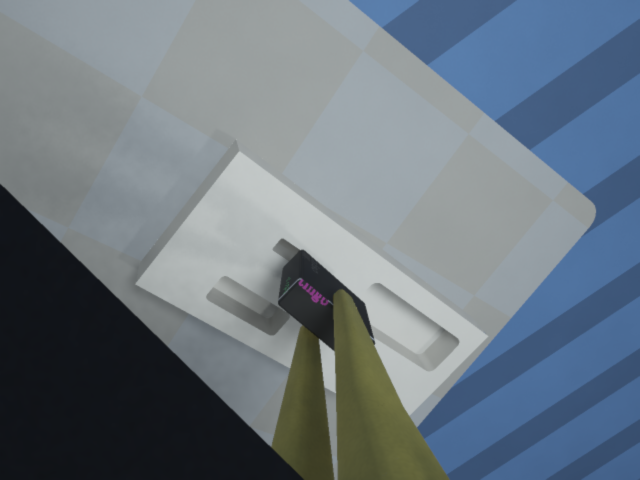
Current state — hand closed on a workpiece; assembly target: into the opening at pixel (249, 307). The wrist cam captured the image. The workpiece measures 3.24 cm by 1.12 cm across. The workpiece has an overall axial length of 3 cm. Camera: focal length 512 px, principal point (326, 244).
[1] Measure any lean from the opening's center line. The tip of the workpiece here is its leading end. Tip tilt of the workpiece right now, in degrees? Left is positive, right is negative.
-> -9°

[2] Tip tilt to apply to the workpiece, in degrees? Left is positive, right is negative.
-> +9°

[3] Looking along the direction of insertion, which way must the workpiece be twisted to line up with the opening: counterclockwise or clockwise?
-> counterclockwise

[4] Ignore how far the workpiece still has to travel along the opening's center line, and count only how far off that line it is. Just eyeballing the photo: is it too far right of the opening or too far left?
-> It's too far right.

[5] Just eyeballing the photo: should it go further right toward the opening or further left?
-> It should go further left.

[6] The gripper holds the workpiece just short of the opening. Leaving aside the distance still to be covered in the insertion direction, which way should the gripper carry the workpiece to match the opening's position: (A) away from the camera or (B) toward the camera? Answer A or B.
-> A

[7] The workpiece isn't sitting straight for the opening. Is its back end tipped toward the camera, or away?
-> Toward

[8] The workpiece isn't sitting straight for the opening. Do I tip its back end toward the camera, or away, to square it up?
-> Away
